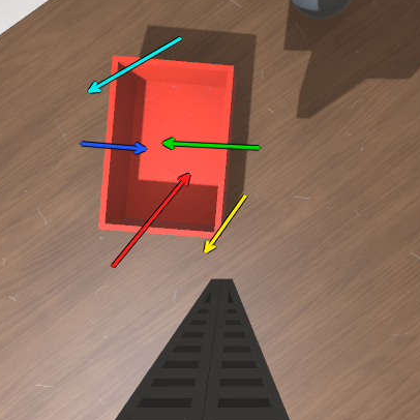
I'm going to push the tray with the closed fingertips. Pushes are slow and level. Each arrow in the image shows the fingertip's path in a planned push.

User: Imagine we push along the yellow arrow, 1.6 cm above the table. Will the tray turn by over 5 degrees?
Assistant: Yes
